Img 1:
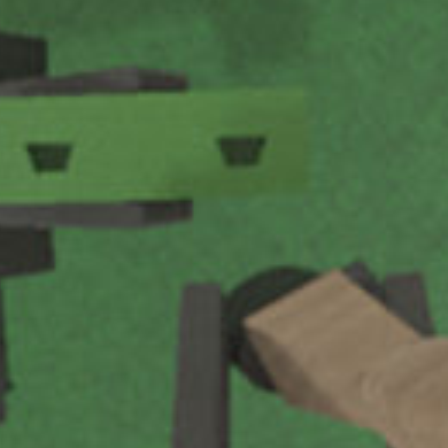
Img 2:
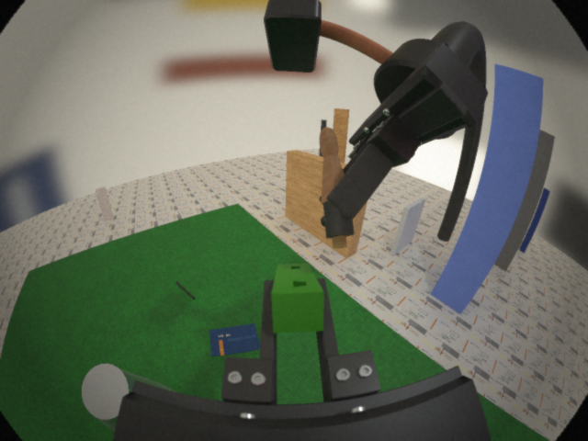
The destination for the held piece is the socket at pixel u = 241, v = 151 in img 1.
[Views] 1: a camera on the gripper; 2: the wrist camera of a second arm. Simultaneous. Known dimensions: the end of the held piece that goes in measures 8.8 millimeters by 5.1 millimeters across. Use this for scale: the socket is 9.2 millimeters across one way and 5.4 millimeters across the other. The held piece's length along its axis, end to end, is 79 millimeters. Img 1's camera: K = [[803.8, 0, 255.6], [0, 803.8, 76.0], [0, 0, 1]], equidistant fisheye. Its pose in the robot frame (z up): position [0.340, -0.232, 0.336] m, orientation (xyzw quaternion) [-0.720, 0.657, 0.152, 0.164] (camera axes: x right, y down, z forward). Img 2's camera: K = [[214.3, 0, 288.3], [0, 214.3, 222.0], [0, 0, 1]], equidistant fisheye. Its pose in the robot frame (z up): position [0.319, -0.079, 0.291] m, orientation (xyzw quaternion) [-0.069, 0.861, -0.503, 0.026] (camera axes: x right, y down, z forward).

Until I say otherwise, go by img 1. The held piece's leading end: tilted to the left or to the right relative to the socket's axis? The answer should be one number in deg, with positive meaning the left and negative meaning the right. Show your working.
Leading end at [259, 309]
50 mm back along its center line: [376, 371]
If it were straight, that would be at [297, 392]
The difference has a component of 79.6 px to the right
At about 9.47 px/mm, that's 79.6 / 9.47 = 8.4 mm
Its tail end leans asin(8.4 / 50) = 10° that way, so its leading end points to the left
So: 10

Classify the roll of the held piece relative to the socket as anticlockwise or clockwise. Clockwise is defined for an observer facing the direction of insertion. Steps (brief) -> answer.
Across its leading end, its midline runs from [236, 321] to [282, 296]
Matched to the socket, that would run from [233, 311] to [284, 306]
So it's rolled about 24° anticlockwise
So: anticlockwise

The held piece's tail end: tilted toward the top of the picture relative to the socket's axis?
yes

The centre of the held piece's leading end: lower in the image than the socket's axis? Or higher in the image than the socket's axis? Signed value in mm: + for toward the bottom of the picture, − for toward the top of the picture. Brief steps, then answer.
Leading end at [259, 309], socket at [241, 151]
Gap along the axis ≈ 10.0 mm
Pushed straight in, it lands at [254, 299]
Its miss has a component of 148.3 px toward the bottom of the picture
Scale that way ≈ 5.66 px/mm
Offset = 148.3 / 5.66 = 26.2 mm
So: 26.2

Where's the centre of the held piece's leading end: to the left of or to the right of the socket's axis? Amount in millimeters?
right, 2.3 mm

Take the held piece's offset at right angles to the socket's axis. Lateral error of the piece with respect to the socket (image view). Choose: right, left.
Right
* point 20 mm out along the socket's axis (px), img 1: [249, 148]
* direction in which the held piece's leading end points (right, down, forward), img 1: [-0.24, 0.14, 0.96]
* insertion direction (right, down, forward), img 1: [-0.07, 0.11, 0.99]
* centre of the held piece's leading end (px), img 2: [340, 247]
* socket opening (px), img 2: [295, 267]
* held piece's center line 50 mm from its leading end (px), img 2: [332, 167]
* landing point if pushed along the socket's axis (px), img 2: [340, 264]
